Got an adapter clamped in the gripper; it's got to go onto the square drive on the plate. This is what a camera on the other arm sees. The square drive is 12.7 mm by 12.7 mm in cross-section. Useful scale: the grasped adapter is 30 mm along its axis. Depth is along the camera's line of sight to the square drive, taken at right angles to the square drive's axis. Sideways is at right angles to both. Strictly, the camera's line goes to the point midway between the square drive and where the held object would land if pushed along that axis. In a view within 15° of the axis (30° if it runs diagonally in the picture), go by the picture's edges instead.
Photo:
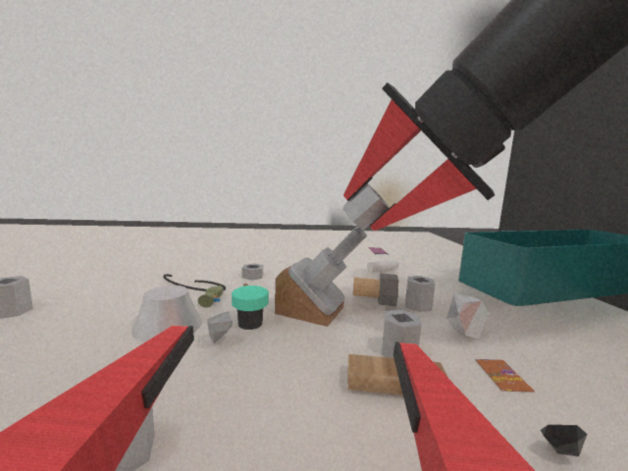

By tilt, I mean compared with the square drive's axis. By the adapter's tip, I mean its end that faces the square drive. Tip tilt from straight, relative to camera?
6° toward the camera.

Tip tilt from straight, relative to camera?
6° toward the camera.

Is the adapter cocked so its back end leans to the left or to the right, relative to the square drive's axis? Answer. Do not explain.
right

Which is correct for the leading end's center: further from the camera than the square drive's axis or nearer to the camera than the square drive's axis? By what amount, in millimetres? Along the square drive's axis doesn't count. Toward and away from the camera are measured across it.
Unclear from this view: somewhere between 0 mm and 13 mm further. A closer look or another angle would help.

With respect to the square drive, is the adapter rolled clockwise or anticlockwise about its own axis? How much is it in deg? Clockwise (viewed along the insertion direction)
16° anticlockwise
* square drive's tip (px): (361, 231)
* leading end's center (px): (353, 217)
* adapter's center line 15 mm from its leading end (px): (365, 206)
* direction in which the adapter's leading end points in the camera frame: [-0.70, 0.64, 0.31]
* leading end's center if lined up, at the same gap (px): (363, 229)
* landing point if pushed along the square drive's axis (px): (351, 219)
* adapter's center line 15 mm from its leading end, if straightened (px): (364, 205)
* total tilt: 7°
